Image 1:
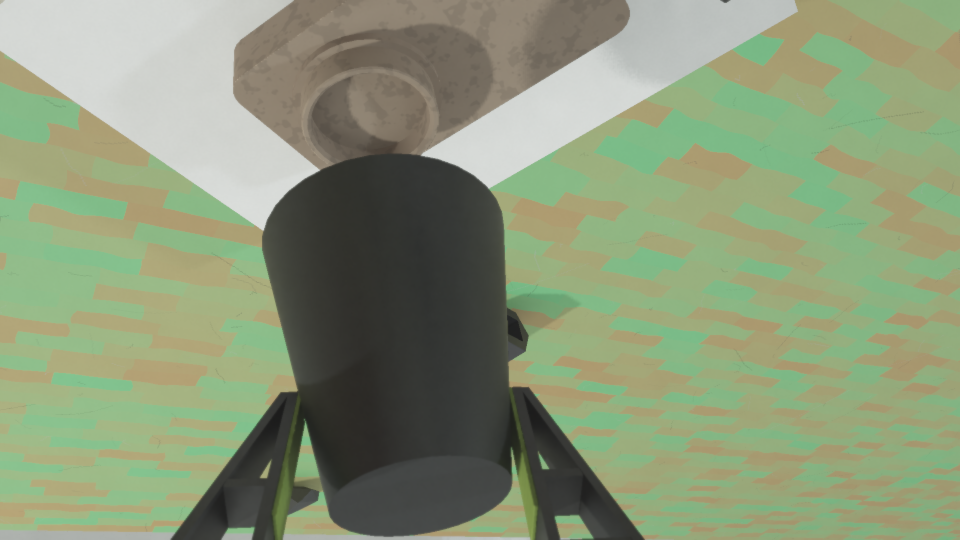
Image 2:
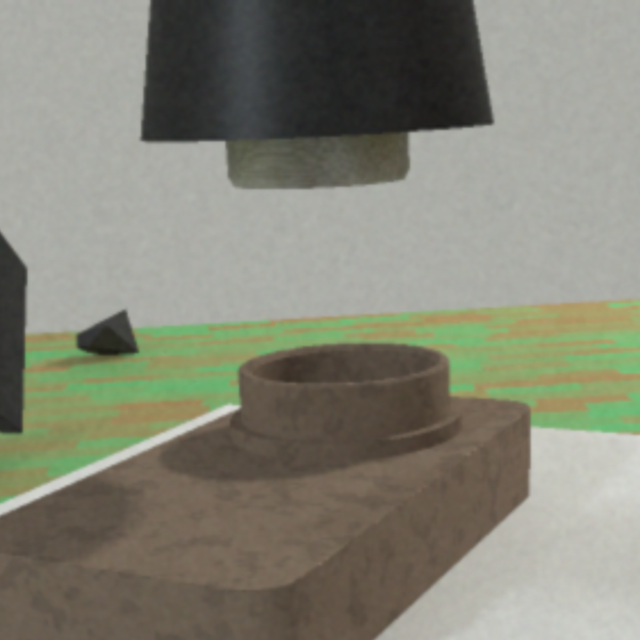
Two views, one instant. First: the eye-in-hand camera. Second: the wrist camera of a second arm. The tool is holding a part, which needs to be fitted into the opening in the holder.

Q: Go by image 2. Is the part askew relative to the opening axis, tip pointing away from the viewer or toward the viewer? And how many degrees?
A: away, 1°
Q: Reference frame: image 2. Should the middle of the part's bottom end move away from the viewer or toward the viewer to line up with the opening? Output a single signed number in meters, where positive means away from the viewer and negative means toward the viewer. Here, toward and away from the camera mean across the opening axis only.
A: -0.0053
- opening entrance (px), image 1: (371, 124)
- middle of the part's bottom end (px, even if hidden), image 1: (383, 220)
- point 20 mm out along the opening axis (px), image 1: (379, 177)
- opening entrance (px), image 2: (343, 362)
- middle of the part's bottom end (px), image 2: (319, 181)
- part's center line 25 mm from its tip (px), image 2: (311, 18)
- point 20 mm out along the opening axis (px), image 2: (337, 242)
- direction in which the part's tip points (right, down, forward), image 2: [0.05, 0.93, 0.36]
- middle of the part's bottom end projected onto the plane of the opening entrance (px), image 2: (328, 356)
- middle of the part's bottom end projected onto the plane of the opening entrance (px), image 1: (372, 141)
